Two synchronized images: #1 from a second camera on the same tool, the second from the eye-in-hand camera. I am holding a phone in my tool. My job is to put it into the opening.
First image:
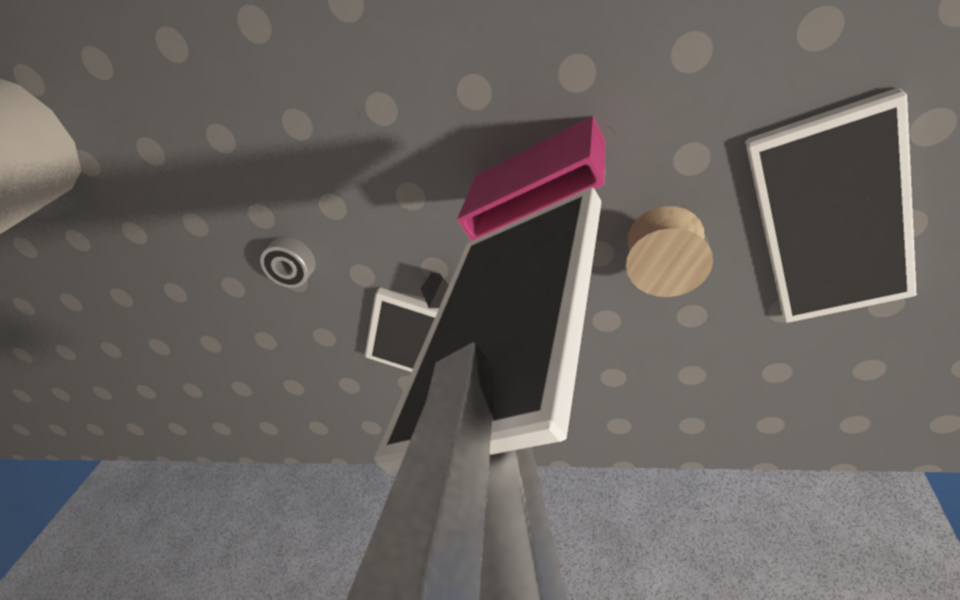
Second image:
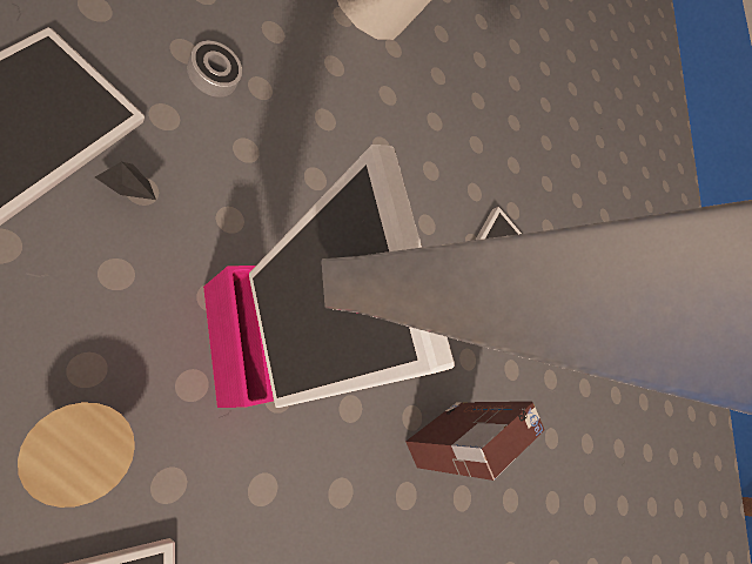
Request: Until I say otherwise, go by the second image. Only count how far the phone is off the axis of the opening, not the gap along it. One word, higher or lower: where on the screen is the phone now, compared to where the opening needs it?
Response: lower
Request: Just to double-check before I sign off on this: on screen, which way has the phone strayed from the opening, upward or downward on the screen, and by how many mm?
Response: Downward, 4.7 mm
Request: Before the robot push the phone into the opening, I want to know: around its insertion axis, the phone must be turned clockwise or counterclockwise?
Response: Clockwise
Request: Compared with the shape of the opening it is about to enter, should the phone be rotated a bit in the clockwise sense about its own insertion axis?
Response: Yes
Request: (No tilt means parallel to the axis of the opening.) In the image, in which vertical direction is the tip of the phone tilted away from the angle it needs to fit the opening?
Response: Down
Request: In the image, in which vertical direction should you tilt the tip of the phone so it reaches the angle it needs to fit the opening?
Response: Up
